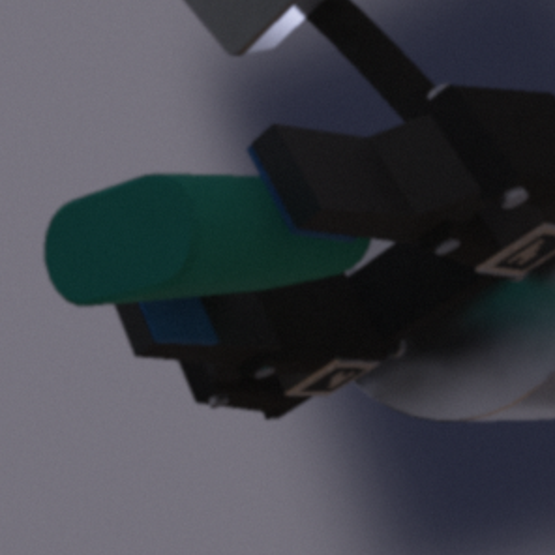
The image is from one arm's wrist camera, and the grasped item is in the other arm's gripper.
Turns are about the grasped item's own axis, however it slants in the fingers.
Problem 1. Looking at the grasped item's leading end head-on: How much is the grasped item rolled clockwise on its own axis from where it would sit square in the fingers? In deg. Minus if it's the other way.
22.1
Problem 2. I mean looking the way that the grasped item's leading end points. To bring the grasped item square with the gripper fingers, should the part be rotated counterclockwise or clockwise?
clockwise
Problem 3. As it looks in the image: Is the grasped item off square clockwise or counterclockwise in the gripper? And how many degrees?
22.1° clockwise
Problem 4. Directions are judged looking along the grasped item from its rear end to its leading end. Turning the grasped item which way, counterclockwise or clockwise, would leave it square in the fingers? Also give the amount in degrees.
22.1° clockwise
